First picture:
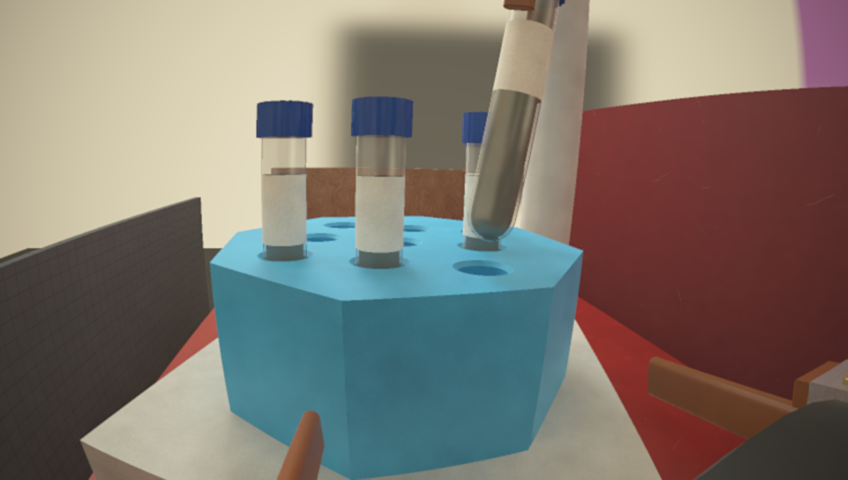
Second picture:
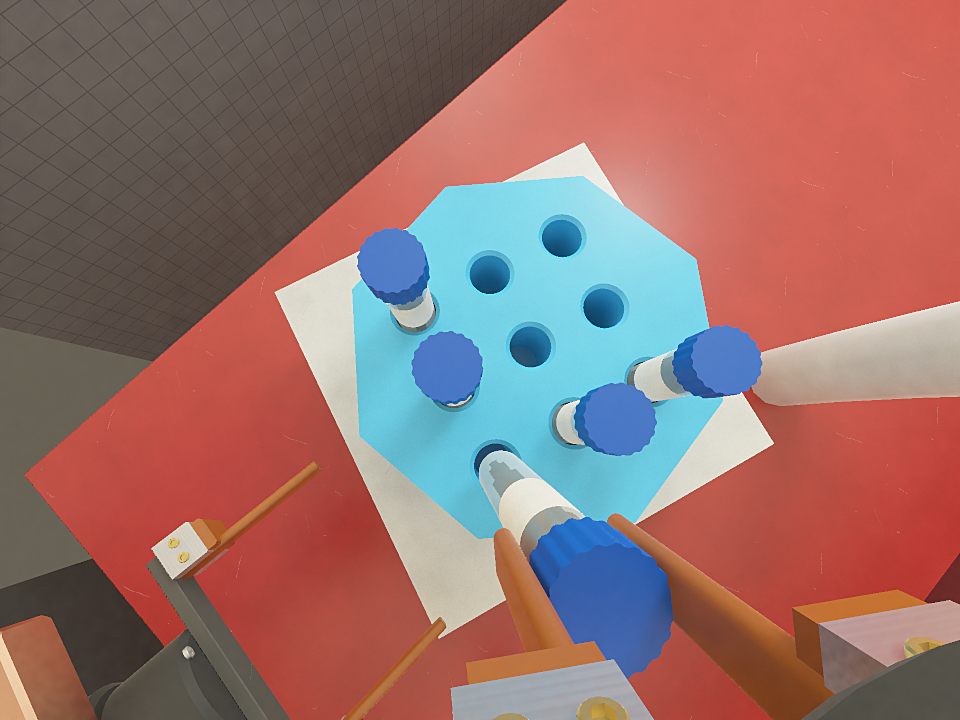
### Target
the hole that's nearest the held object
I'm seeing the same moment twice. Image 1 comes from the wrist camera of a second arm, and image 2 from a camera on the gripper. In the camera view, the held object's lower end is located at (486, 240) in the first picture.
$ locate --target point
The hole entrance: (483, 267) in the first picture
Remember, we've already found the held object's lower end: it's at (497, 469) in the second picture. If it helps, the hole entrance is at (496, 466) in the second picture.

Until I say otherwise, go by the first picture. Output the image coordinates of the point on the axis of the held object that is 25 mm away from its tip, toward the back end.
(500, 177)
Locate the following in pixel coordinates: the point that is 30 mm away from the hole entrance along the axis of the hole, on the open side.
(487, 191)
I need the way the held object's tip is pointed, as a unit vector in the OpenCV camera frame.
[-0.20, 0.96, 0.17]
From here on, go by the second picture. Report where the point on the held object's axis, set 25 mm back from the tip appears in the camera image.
(509, 483)
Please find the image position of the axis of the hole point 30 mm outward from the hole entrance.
(500, 471)
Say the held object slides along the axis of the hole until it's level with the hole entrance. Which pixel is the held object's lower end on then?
(496, 467)
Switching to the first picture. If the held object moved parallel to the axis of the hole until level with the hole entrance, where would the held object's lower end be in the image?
(484, 267)
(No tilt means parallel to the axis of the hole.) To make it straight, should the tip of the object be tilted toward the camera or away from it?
The tip should be tilted 2° away from the camera.
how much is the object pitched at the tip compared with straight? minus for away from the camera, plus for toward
+2°
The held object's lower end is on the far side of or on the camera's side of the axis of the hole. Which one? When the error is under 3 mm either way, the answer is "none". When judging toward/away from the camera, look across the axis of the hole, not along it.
none
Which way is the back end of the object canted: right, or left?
It's canted right.
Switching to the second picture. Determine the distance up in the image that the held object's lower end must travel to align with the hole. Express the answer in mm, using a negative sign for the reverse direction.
0
